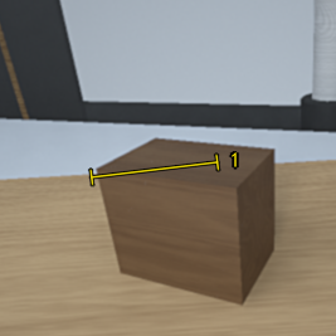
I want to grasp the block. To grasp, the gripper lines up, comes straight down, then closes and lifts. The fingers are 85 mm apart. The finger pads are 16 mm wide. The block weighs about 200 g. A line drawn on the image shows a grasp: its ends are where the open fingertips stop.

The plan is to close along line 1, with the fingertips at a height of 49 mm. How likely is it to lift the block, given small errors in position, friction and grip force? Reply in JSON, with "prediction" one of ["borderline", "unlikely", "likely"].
{"prediction": "unlikely"}
